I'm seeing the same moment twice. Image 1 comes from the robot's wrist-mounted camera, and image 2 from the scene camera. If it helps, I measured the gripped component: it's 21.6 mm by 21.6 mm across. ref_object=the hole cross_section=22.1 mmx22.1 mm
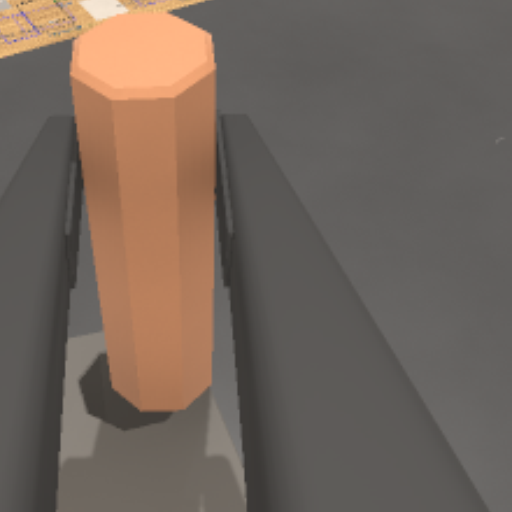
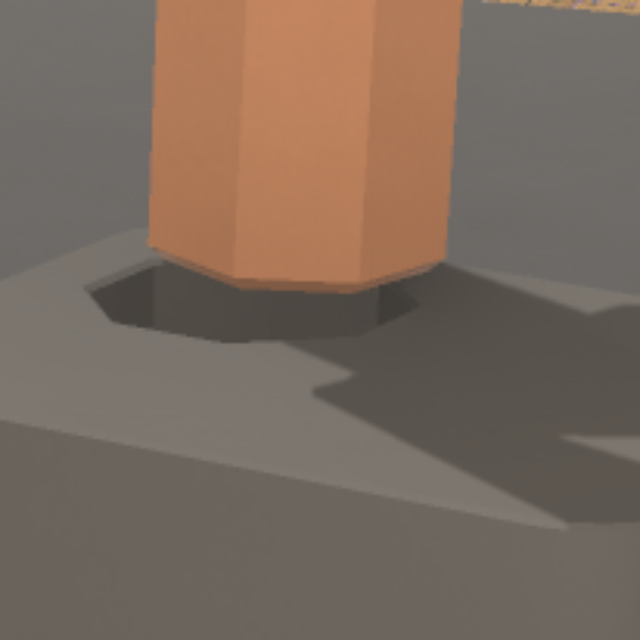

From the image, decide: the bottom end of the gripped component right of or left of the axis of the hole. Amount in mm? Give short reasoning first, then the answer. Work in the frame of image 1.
Tip at (161, 372), hole at (131, 385)
Gap along the axis ≈ 2.1 mm
Pushed straight in, it lands at (161, 377)
Its miss has a component of 30.2 px right
Scale that way ≈ 4.5 px/mm
Offset = 30.2 / 4.5 = 6.7 mm
Final answer: Right, 6.7 mm

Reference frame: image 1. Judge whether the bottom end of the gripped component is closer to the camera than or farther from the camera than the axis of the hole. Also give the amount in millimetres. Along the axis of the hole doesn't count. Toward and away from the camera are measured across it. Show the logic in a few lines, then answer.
Image 1: tip at (161, 372), hole at (131, 385)
Image 2: tip at (296, 247), hole at (250, 296)
Let g be the gap along the axis, d the offset away from image 1's camera, and s the offset to the right in image 1
s ≈ 6.7 mm
In image 1 it looks 2.7 mm out along the axis: 0.58 g + 0.81 d - 0.02 s = 2.7
In image 2 it looks 3.7 mm out along the axis: 0.96 g + 0.19 d + 0.19 s = 3.7
Solving: g = 2.1 mm, d = 2.0 mm
Final answer: Farther, 2.0 mm

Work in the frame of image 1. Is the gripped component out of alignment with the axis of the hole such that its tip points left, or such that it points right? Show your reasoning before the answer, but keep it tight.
Tip at (161, 372)
50 mm back along its center line: (152, 222)
If it were straight, that would be at (160, 209)
The difference has a component of 8.7 px left
At about 5.51 px/mm, that's 8.7 / 5.51 = 1.6 mm
Its top leans asin(1.6 / 50) = 2° that way, so its tip points right
Final answer: Right

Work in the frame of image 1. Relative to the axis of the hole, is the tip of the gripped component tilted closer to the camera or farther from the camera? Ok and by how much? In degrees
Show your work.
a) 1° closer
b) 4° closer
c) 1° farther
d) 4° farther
Tip at (161, 372)
50 mm back along its center line: (152, 222)
If it were straight, that would be at (160, 209)
The difference has a component of 12.0 px closer to the camera
At about 3.73 px/mm, that's 12.0 / 3.73 = 3.2 mm
Its top leans asin(3.2 / 50) = 4° that way, so its tip points farther from the camera
Final answer: d
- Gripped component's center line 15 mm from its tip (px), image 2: (306, 51)
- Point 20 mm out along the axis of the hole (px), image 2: (256, 25)
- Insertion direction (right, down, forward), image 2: [-0.02, 0.93, 0.37]
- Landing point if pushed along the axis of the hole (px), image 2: (295, 274)

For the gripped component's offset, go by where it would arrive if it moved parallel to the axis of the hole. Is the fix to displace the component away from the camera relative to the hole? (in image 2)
No

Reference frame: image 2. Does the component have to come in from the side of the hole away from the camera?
Yes
